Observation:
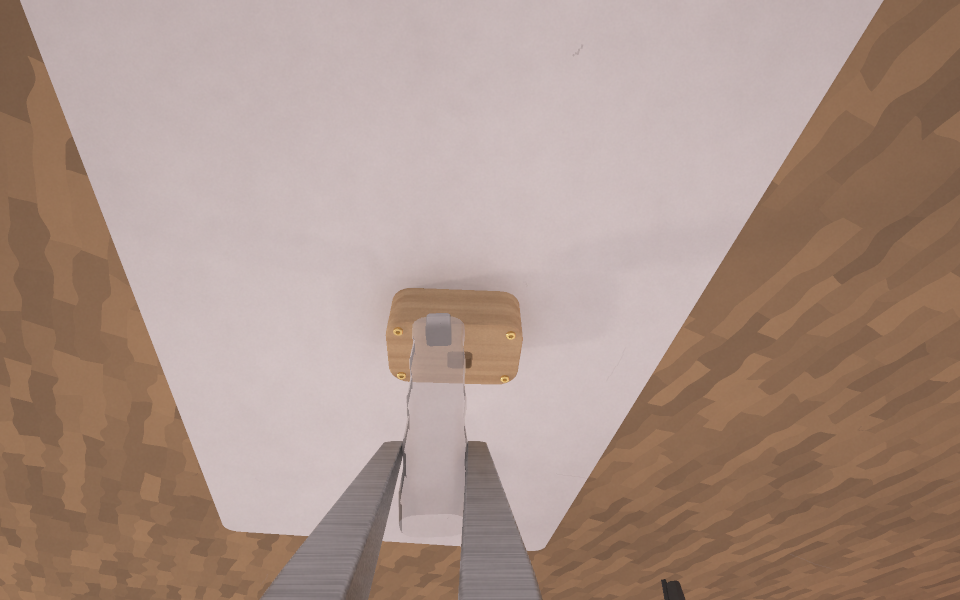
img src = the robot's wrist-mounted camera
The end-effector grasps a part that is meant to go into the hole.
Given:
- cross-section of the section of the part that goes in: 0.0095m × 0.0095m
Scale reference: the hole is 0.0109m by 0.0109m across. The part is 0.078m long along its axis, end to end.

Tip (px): (439, 321)
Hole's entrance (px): (459, 360)
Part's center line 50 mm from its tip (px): (435, 435)
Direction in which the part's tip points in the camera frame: [-0.04, -0.69, 0.72]
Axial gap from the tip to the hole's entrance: 3.3 mm
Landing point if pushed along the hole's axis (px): (439, 315)
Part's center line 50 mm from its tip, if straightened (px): (429, 430)

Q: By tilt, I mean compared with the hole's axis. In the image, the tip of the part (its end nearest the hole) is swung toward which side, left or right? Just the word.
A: left

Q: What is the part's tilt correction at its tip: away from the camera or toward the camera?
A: The tip needs 3° away from the camera.

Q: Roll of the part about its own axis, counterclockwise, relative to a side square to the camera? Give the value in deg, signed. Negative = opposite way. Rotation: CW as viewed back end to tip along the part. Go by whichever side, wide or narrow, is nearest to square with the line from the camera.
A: +4

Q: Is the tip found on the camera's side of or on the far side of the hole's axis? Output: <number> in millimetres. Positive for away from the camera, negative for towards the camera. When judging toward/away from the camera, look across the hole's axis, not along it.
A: -25.5

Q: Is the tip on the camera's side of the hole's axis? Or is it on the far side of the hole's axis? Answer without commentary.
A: Camera's side

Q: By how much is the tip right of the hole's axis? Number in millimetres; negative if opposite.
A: -9.3

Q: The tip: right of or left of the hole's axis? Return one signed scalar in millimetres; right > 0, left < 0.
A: -9.3
